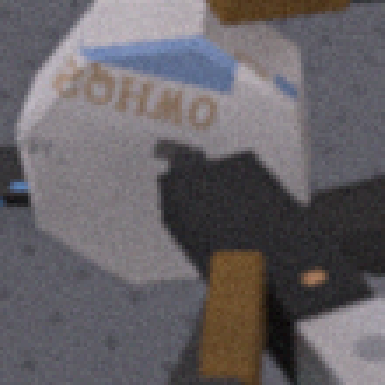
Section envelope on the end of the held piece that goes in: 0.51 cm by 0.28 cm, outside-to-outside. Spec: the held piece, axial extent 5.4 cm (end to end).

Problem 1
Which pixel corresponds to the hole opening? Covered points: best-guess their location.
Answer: [173, 151]
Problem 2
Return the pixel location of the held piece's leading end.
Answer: [185, 160]
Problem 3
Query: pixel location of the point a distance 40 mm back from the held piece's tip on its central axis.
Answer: [345, 352]
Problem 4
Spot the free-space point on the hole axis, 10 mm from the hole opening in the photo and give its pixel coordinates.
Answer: [165, 196]
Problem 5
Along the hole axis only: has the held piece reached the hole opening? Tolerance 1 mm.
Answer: no
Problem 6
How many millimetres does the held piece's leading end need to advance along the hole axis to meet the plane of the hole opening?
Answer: 10 mm
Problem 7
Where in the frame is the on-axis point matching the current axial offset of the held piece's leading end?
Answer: [165, 197]
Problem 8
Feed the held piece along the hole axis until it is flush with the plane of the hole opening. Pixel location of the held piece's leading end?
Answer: [193, 116]
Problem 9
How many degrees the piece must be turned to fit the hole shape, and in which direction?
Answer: 16° clockwise
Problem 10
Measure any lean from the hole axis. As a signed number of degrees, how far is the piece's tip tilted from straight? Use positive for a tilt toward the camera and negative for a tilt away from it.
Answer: -7°
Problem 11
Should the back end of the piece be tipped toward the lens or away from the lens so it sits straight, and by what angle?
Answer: Away from the lens, 7°
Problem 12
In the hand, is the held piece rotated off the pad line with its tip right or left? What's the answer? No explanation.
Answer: left
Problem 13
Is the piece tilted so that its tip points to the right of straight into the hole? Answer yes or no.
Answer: no
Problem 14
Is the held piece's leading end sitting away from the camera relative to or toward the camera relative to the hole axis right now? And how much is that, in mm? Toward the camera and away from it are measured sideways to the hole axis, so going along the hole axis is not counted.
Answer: toward, 6 mm
